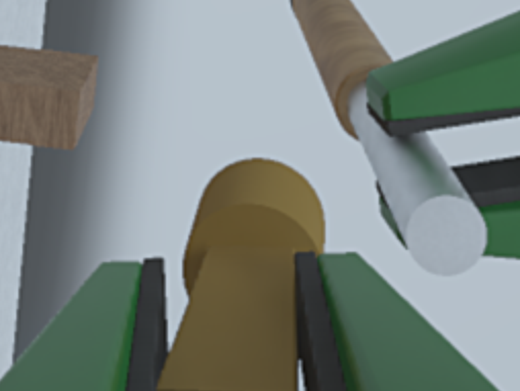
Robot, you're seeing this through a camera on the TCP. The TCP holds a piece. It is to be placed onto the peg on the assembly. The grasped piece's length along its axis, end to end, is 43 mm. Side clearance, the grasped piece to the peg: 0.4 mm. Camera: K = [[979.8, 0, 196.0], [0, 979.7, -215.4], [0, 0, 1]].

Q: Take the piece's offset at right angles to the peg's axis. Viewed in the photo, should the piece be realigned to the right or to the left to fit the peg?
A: Right
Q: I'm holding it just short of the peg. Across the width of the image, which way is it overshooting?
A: To the left.
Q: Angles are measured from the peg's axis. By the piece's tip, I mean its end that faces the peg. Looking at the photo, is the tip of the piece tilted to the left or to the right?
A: To the right.
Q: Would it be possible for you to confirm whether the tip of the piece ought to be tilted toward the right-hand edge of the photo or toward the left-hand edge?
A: It ought to be tilted toward the left-hand edge.
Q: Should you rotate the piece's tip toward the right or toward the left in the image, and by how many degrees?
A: Toward the left, 7.8°
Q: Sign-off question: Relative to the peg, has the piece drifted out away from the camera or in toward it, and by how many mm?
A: In toward the camera, 10.9 mm
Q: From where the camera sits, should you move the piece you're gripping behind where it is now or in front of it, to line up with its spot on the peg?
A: Behind
